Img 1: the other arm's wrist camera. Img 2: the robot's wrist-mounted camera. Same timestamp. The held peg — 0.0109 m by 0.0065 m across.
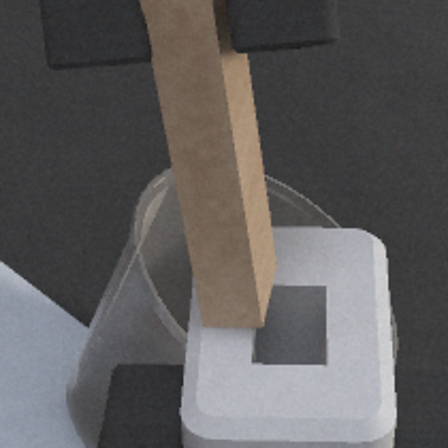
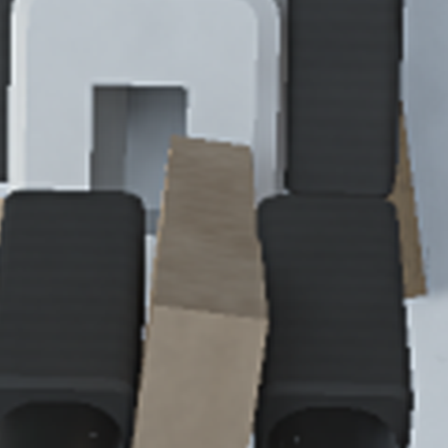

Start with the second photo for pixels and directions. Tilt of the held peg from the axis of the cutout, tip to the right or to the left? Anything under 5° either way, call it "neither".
left

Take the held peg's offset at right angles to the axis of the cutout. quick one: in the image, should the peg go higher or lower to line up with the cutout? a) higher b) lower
a

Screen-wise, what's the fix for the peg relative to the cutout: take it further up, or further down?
Take it further up on the screen.

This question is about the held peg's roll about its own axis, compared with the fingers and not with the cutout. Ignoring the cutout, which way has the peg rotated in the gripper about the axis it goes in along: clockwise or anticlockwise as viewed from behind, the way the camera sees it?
clockwise

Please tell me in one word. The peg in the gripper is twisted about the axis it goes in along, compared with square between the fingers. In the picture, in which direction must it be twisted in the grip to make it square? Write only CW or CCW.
CCW

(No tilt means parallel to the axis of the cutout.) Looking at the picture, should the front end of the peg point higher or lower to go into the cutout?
lower

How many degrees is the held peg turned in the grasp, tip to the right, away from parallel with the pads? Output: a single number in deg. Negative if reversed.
0

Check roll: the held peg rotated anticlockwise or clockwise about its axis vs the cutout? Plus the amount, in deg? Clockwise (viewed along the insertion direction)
clockwise, 7°

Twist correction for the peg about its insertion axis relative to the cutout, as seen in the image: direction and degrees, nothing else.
counterclockwise 7°

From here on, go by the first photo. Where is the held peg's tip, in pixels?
[241, 295]

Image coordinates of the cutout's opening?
[290, 323]

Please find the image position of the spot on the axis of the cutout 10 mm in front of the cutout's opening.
[291, 254]

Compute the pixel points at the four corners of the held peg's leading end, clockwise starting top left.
[220, 265], [276, 265], [262, 327], [203, 327]

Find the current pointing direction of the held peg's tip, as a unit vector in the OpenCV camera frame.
[0.11, 0.76, 0.64]

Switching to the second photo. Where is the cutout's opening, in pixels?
[138, 160]

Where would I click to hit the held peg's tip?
[201, 205]

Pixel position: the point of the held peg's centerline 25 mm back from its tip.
[200, 275]

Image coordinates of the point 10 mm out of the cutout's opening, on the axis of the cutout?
[118, 172]

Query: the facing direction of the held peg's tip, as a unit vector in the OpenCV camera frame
[-0.01, -0.21, 0.98]

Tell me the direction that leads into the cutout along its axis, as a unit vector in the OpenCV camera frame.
[0.11, -0.12, 0.99]

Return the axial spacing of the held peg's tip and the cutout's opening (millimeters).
1.0 mm

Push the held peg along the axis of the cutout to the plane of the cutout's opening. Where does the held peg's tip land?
[202, 204]

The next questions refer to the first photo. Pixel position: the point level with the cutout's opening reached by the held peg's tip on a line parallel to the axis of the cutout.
[241, 301]
